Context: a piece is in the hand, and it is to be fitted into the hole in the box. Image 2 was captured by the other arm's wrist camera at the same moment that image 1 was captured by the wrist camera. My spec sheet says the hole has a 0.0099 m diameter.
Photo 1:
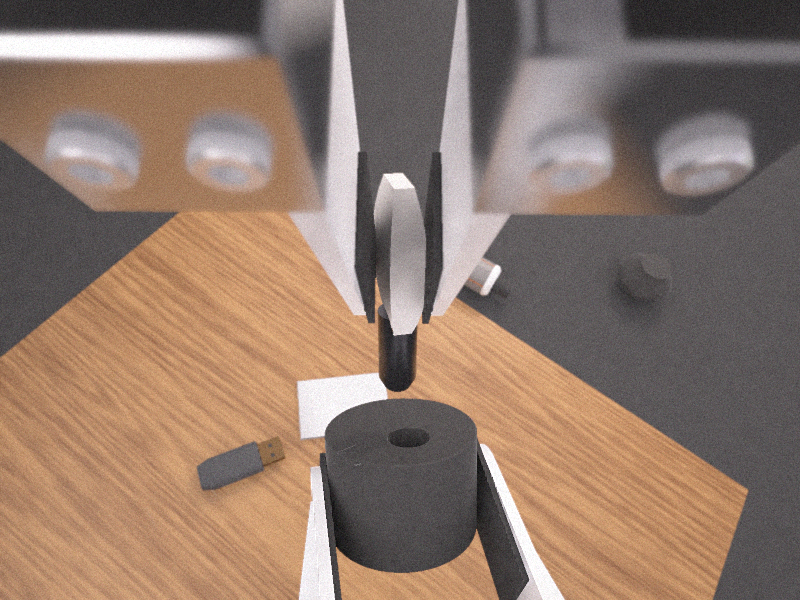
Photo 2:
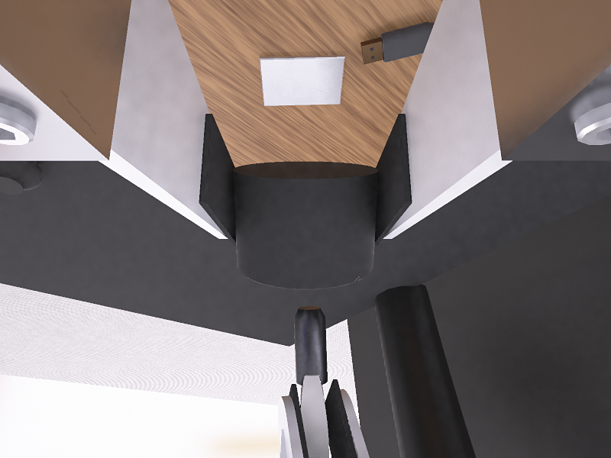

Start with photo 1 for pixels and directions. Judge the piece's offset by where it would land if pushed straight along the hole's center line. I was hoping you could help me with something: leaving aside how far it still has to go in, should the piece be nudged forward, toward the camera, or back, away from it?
forward
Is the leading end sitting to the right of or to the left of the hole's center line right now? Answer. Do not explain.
left
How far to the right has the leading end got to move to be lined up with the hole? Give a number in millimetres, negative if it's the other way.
2.3
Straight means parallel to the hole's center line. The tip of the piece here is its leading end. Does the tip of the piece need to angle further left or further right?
Further right
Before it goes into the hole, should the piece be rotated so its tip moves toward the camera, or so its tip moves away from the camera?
It should be rotated so its tip moves toward the camera.
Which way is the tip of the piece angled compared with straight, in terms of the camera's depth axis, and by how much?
Away from the camera, 17.7°
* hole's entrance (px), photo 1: [408, 437]
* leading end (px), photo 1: [397, 383]
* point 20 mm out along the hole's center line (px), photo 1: [406, 355]
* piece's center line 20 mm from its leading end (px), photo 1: [397, 310]
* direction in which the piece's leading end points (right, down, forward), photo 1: [-0.01, 0.87, 0.49]
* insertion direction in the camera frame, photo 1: [0.02, 0.98, 0.20]
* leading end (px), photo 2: [309, 307]
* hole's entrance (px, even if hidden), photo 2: [303, 270]
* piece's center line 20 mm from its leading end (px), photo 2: [311, 380]
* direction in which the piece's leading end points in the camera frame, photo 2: [-0.03, -1.00, 0.04]
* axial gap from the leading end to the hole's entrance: 12.3 mm
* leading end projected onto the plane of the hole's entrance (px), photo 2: [309, 266]
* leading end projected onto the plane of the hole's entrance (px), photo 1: [398, 432]
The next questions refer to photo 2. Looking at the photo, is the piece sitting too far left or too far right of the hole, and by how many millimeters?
Too far right, 1.7 mm
